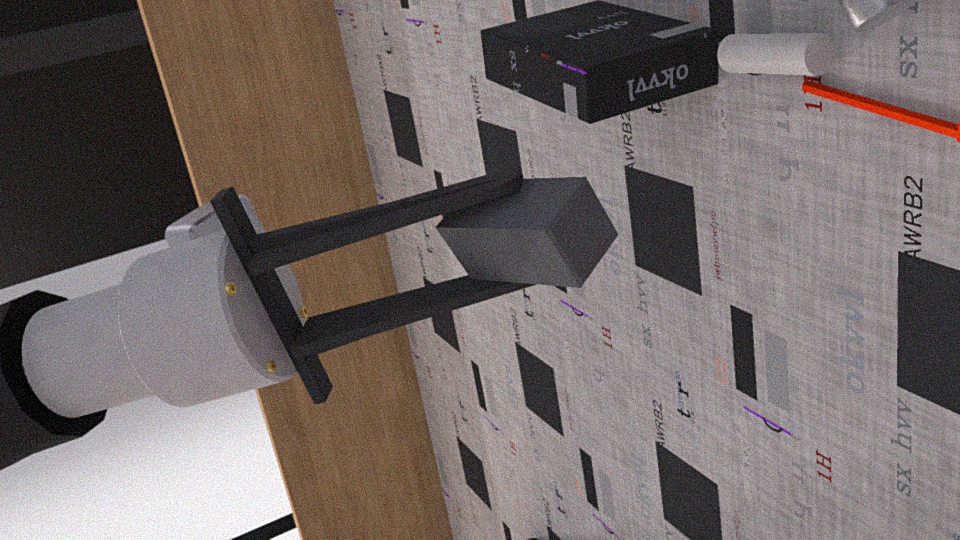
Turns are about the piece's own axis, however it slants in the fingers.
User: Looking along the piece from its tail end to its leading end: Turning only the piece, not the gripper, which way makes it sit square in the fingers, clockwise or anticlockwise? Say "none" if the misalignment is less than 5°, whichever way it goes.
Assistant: anticlockwise
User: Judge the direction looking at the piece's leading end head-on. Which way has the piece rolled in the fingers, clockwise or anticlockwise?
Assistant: anticlockwise
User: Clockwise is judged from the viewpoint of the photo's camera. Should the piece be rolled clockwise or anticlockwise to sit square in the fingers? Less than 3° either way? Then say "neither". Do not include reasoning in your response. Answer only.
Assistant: clockwise
